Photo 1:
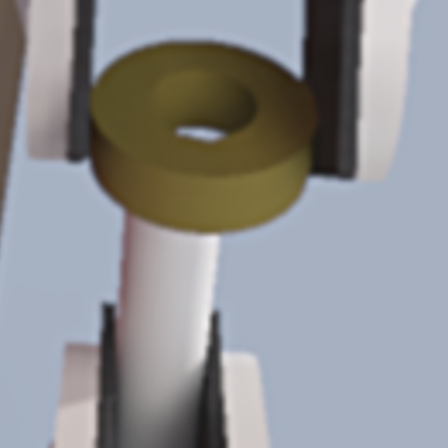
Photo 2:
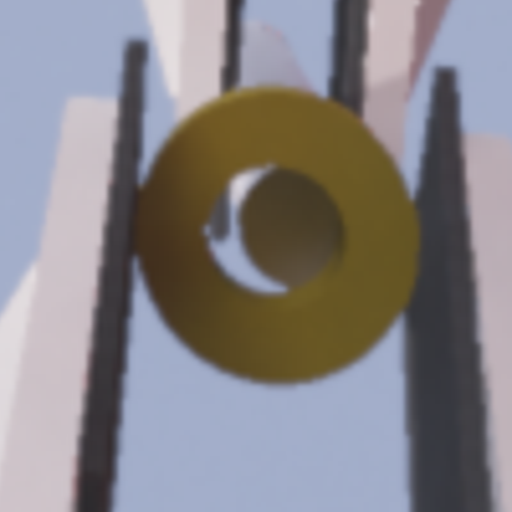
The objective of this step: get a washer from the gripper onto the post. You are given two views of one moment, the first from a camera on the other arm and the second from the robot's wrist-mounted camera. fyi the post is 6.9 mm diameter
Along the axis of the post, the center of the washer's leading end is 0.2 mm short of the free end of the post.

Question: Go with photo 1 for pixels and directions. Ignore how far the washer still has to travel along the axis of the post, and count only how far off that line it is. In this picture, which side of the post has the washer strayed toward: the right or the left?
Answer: It has strayed toward the right.

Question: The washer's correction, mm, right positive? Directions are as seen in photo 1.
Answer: -1 mm
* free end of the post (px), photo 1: [176, 163]
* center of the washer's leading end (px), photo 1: [197, 162]
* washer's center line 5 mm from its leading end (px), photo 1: [202, 106]
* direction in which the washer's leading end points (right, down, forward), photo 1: [0.01, 0.84, 0.55]
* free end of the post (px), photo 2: [298, 226]
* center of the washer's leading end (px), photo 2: [273, 223]
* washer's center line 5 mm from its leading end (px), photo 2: [276, 237]
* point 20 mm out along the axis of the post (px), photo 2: [317, 290]
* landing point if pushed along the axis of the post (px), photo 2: [272, 222]
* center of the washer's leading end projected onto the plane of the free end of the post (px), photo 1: [197, 164]

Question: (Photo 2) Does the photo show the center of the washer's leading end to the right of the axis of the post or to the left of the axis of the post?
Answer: left

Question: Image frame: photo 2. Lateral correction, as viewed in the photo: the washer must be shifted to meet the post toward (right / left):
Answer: Right

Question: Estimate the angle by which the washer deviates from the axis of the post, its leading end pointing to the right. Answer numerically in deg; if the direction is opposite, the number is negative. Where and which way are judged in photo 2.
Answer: 0
